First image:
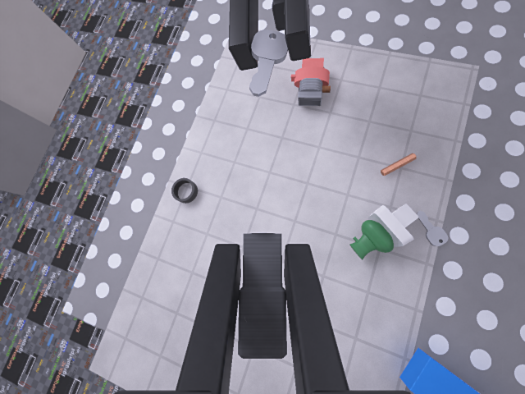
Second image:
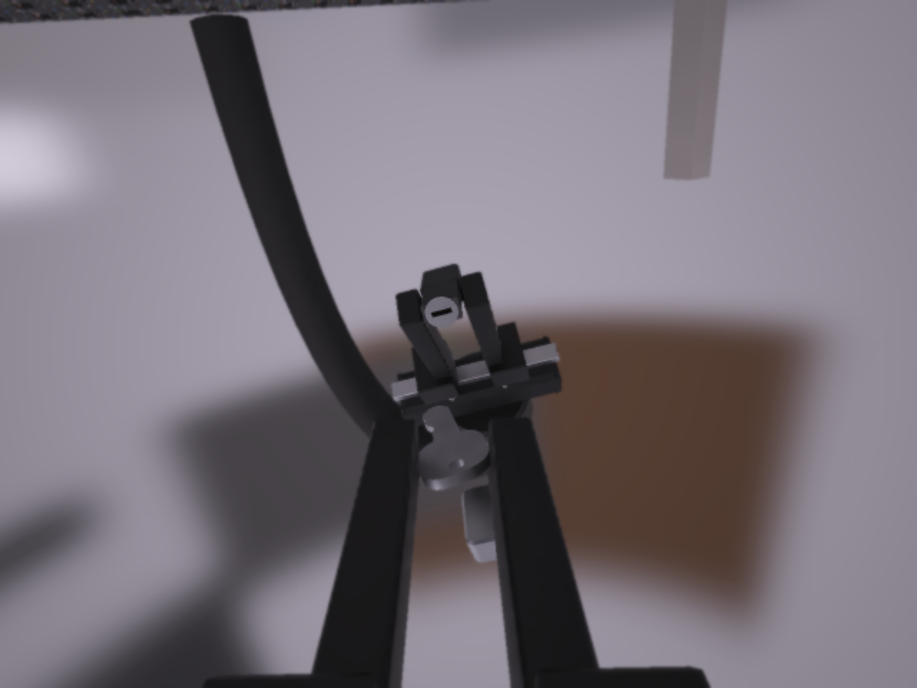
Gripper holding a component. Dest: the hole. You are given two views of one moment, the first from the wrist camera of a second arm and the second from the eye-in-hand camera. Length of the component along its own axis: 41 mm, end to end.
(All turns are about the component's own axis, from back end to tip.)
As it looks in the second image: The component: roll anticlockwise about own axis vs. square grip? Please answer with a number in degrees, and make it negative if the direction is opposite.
+17
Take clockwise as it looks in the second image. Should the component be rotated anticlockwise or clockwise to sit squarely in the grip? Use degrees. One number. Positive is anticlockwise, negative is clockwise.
-17
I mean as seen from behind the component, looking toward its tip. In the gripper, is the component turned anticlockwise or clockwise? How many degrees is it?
anticlockwise, 17 degrees
